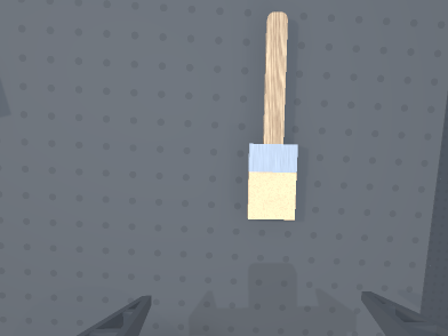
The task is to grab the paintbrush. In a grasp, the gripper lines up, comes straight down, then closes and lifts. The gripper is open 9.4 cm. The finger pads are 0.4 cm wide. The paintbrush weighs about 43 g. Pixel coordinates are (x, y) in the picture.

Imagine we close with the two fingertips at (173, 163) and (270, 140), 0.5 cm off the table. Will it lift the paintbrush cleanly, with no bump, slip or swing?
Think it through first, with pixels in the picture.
Way in: a finger hits the paintbrush at (275, 141).
Answer: No
